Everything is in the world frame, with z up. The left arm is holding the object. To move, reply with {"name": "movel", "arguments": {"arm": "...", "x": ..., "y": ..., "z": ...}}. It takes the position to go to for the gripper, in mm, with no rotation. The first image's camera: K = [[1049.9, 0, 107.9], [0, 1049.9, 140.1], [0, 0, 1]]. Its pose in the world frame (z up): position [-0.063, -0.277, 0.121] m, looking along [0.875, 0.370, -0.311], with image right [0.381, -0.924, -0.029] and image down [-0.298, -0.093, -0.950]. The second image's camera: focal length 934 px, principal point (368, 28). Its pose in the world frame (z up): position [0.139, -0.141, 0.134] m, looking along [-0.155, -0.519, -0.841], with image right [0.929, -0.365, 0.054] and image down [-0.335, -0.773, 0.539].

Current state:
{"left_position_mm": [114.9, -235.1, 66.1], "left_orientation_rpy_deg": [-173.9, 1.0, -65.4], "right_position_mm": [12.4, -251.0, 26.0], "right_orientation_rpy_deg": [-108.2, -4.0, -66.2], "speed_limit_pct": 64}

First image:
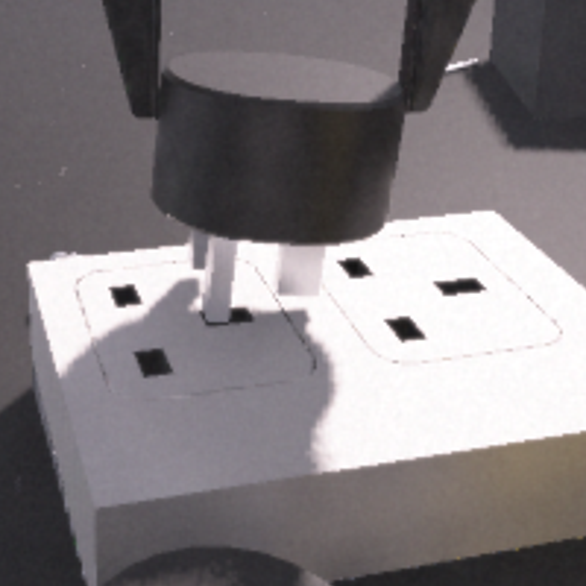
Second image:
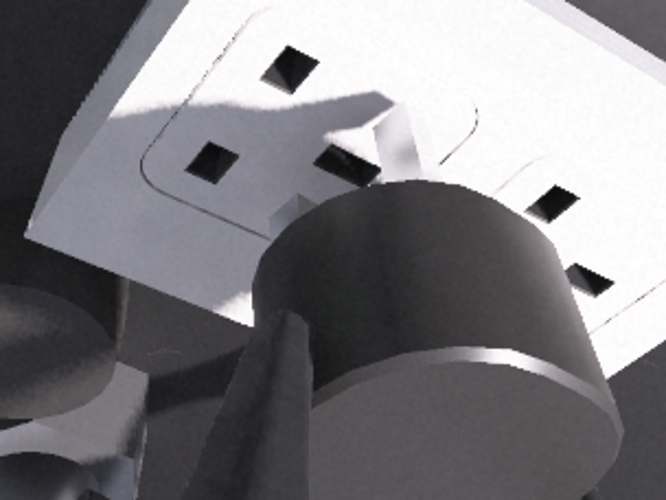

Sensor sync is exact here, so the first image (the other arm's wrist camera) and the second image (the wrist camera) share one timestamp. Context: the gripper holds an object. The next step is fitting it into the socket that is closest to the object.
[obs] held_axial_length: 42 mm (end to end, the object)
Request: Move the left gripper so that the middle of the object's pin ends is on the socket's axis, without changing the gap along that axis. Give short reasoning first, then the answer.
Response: Now at [114.9, -235.1, 66.1]
Move by [-9.4, 10.3, -0.2]
x: 114.9 - 9.4 = 105.5
y: -235.1 + 10.3 = -224.8
z: 66.1 - 0.2 = 65.9
Final answer: {"name": "movel", "arguments": {"arm": "left", "x": 105.5, "y": -224.8, "z": 65.9}}
